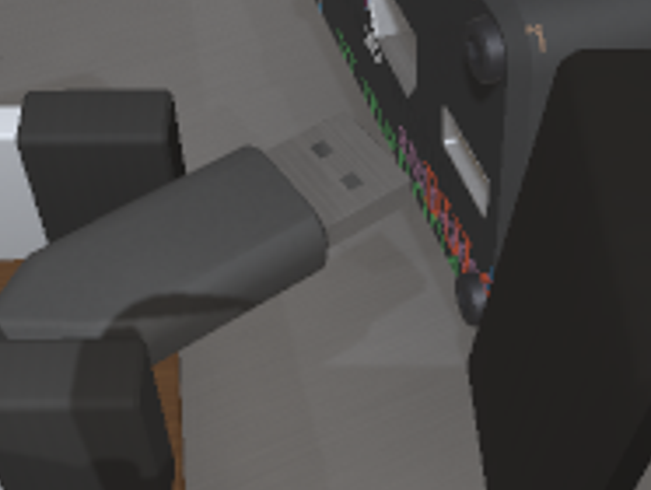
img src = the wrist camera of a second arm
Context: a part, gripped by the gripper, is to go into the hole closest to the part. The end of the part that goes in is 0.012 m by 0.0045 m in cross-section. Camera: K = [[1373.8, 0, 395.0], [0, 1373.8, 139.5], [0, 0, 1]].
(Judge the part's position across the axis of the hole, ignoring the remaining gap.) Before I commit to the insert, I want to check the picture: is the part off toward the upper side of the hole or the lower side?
It's off toward the upper side in the picture.
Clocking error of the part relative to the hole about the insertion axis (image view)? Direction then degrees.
CW 10 deg
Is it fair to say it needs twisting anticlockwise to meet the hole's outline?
Yes
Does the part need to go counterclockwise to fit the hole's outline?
Yes
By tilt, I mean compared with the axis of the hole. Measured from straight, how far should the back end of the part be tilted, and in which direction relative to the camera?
14°, away from the camera
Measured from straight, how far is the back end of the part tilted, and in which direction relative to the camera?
14°, toward the camera
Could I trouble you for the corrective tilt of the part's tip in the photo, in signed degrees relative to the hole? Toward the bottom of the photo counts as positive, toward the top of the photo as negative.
+14°
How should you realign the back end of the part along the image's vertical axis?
Tilt it up
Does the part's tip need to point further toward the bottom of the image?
Yes
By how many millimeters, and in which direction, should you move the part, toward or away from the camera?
3.0 mm toward the camera
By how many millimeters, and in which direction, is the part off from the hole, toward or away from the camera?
3.0 mm away from the camera
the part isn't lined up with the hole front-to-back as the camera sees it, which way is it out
back, away from the camera
